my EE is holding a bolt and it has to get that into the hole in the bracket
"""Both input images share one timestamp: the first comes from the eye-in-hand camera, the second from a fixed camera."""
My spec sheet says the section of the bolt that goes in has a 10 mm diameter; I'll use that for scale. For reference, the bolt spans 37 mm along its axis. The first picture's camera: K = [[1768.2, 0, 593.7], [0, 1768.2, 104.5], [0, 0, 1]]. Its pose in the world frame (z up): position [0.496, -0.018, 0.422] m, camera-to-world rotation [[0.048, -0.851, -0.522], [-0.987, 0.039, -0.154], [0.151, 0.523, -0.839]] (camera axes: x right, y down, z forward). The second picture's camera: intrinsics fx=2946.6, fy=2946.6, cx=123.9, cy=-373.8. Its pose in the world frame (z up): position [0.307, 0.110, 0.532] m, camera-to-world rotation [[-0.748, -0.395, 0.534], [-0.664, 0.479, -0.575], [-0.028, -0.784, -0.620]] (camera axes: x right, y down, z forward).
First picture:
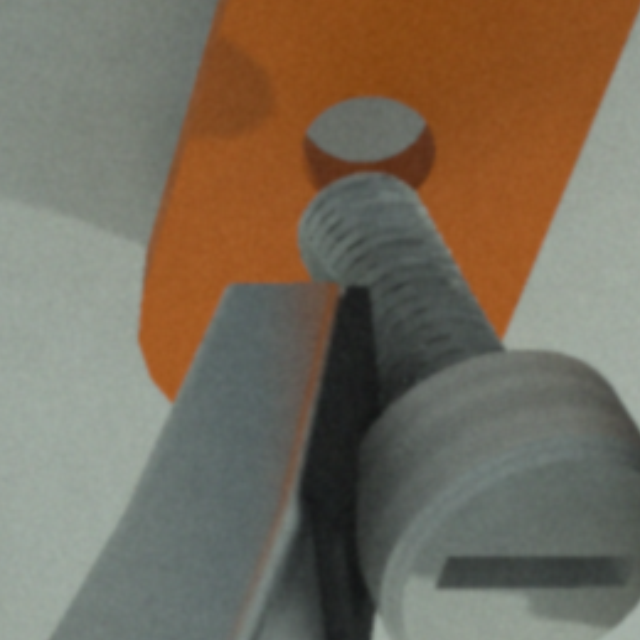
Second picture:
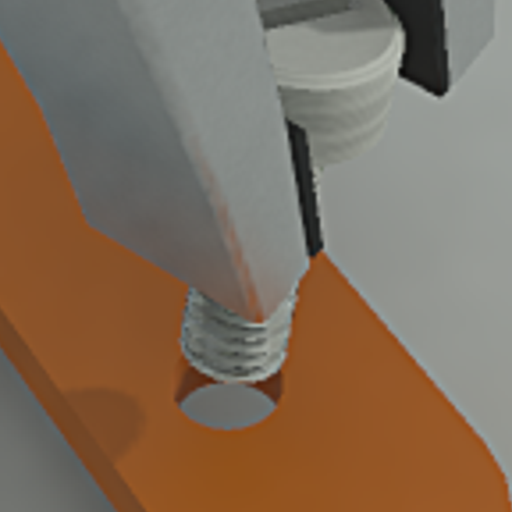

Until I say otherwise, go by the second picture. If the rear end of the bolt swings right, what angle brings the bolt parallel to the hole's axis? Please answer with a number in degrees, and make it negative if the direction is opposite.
-9
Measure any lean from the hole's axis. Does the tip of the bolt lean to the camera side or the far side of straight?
It leans to the camera side, by 11°.
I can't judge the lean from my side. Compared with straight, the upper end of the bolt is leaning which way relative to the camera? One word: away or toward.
away
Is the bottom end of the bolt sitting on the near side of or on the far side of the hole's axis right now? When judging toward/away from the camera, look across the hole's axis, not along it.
near side
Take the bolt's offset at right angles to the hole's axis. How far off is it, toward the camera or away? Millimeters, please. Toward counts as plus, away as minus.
+1.8 mm
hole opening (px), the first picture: (368, 153)
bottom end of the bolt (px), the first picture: (358, 224)
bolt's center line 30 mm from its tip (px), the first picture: (496, 488)
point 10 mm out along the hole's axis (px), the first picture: (374, 228)
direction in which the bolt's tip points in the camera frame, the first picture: [-0.39, -0.49, 0.78]
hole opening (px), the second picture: (227, 382)
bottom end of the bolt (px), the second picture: (231, 348)
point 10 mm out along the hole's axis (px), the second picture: (226, 314)
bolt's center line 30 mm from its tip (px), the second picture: (282, 83)
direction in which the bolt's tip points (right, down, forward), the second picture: [-0.13, 0.88, 0.46]
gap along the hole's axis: 7.3 mm
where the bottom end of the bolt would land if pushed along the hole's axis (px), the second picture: (232, 398)
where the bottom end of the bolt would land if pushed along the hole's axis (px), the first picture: (355, 170)
